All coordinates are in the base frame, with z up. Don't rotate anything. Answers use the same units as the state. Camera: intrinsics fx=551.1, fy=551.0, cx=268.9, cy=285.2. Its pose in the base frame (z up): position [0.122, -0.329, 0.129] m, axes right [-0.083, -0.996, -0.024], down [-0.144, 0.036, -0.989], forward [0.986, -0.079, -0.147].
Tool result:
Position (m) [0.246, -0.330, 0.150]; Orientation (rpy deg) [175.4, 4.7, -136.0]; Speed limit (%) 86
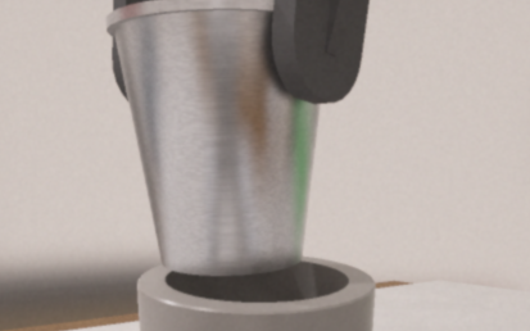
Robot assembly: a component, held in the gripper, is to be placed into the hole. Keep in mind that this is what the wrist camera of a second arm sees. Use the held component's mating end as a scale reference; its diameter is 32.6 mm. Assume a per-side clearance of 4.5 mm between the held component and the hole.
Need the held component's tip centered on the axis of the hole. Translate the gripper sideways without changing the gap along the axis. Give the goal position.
[0.241, -0.336, 0.149]

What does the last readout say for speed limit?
86%

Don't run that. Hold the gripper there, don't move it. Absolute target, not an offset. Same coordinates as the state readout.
[0.246, -0.330, 0.150]
